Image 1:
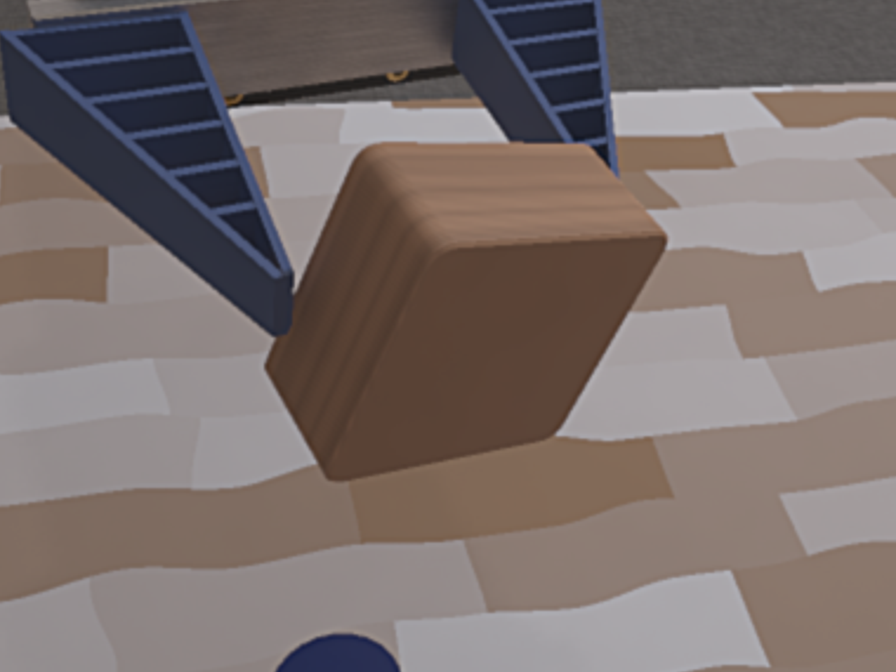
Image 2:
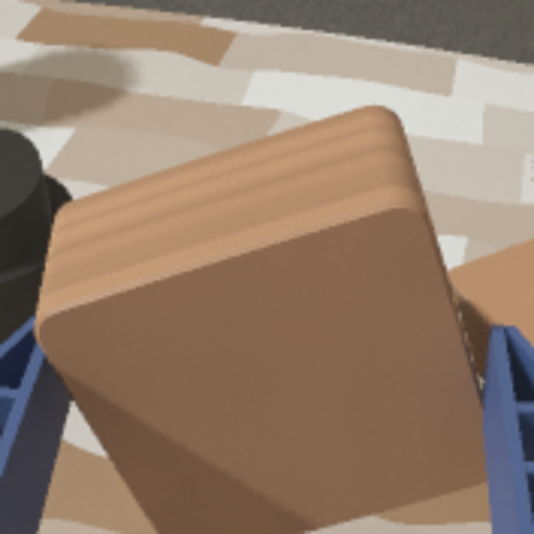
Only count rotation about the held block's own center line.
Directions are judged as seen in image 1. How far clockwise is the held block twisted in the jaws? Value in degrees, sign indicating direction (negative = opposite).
17.7

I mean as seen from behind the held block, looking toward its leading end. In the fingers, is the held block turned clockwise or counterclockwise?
counterclockwise

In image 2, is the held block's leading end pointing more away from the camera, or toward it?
away
